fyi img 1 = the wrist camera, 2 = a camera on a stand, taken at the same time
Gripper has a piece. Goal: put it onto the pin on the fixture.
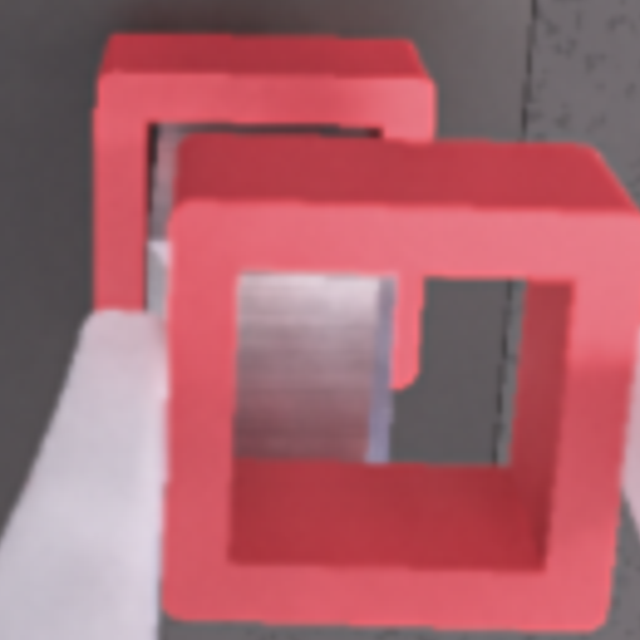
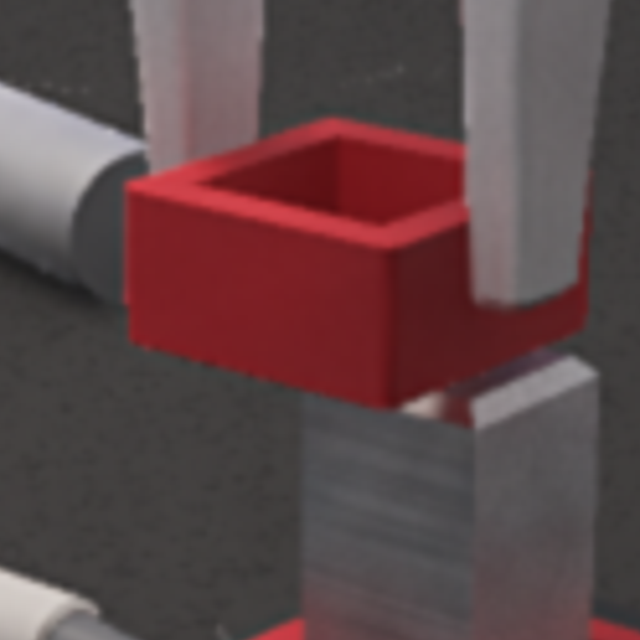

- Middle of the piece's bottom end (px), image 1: (375, 332)
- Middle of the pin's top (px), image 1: (271, 369)
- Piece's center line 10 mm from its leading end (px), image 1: (387, 386)
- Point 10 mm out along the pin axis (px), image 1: (275, 425)
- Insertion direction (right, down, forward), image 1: [0.01, -0.31, 0.95]
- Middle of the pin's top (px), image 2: (451, 360)
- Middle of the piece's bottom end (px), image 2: (357, 334)
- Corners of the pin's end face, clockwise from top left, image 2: (331, 364), (433, 322), (572, 356), (471, 400)
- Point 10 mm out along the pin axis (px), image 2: (453, 265)
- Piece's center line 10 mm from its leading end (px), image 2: (358, 240)
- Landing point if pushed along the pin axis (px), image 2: (356, 355)
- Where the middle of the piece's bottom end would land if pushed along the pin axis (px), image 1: (373, 321)

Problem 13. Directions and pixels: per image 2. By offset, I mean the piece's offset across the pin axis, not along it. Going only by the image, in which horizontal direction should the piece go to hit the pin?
Rightward

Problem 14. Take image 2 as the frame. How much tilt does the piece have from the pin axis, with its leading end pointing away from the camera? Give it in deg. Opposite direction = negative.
0

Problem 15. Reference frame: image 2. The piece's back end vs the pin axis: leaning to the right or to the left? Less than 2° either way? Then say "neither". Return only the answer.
neither

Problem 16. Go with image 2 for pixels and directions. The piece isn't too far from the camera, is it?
Yes, it is.

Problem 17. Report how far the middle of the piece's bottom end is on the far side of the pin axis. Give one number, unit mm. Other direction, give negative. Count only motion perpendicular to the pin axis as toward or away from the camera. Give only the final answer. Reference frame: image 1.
-3.1
